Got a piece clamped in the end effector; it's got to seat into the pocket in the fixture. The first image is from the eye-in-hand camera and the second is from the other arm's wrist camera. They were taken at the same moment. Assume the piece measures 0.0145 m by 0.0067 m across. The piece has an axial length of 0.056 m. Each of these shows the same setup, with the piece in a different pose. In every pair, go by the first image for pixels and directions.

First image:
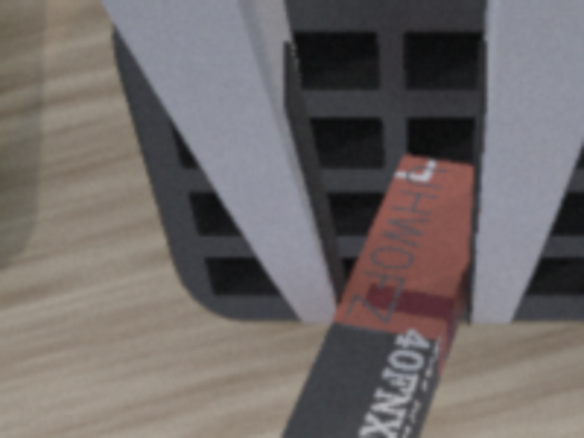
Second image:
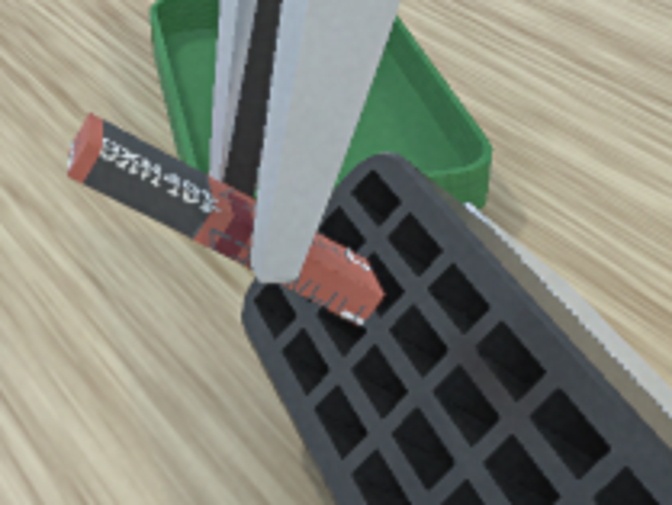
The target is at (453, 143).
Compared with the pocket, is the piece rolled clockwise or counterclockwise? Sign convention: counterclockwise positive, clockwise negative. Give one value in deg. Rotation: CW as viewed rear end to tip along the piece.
0

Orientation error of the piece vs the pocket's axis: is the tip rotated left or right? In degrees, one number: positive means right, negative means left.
+15

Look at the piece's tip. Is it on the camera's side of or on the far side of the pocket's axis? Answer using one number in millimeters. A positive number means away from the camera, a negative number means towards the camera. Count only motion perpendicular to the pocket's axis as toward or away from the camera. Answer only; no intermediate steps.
-2.0

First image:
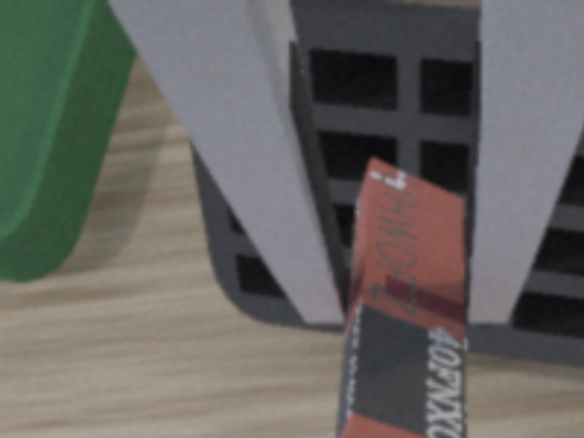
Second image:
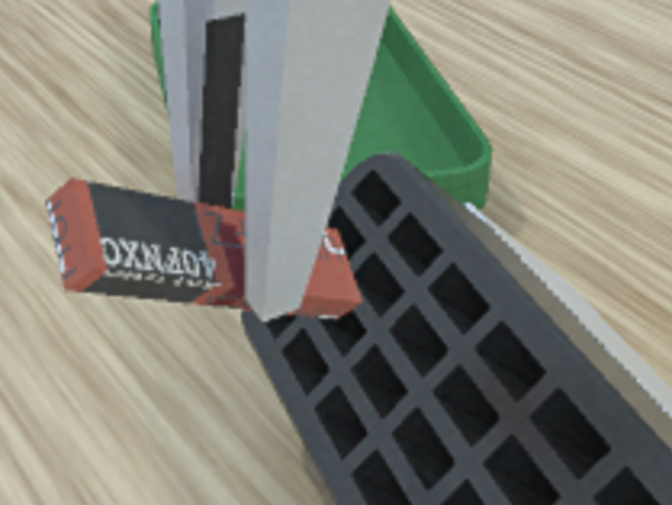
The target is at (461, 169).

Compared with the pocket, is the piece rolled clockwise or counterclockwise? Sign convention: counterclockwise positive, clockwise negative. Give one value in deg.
-23

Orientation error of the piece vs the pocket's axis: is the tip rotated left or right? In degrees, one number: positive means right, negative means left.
-14

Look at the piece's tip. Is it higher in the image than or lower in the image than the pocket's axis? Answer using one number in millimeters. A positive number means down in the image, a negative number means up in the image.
-1.4

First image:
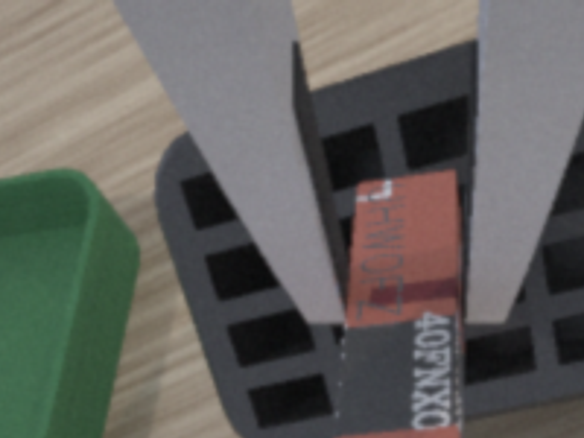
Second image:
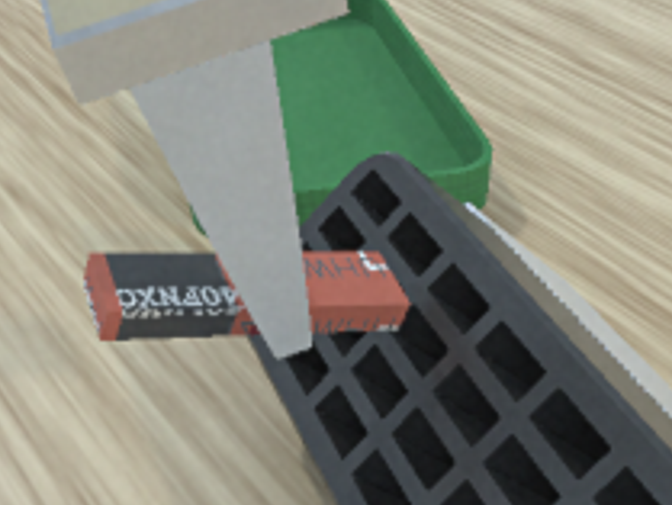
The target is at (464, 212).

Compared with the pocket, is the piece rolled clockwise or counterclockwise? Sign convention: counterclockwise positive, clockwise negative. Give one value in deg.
-7

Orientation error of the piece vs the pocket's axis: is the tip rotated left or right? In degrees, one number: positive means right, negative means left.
-7

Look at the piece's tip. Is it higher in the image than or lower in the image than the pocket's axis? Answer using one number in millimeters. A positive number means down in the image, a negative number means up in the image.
-1.5
